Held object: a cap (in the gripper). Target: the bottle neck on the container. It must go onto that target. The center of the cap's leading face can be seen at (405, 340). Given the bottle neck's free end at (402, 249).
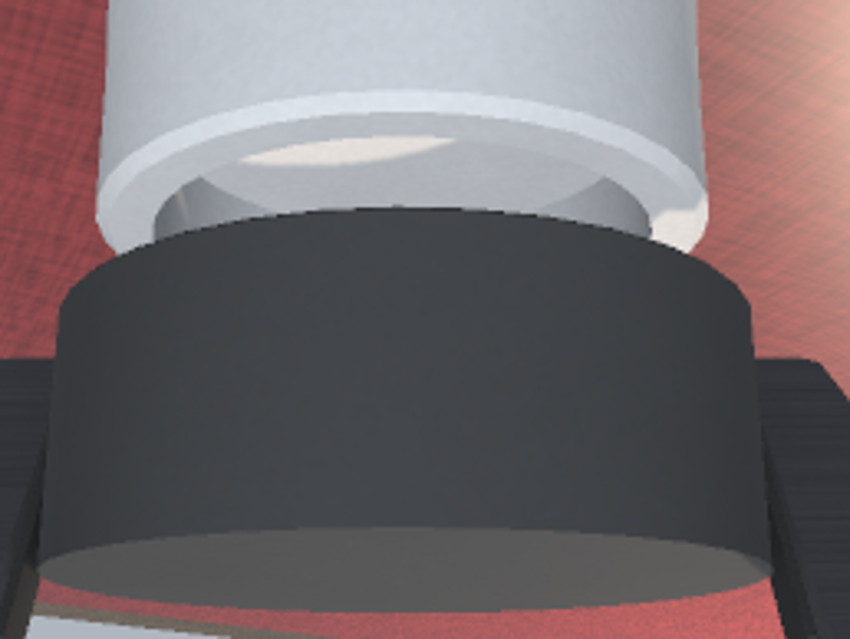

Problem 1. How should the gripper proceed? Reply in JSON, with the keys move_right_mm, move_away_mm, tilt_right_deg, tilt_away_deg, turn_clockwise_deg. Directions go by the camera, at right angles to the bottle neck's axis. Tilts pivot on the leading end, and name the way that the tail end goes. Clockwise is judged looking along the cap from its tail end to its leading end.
{"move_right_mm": -0.2, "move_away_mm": 0.3, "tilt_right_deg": 0, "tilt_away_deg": 0, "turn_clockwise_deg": 0}
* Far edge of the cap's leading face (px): (404, 420)
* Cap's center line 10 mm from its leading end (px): (405, 460)
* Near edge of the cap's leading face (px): (405, 204)
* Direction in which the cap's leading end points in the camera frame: [0.00, -0.96, 0.28]
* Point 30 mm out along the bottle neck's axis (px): (402, 611)
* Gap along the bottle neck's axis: 8.2 mm
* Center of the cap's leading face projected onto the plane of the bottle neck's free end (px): (405, 247)
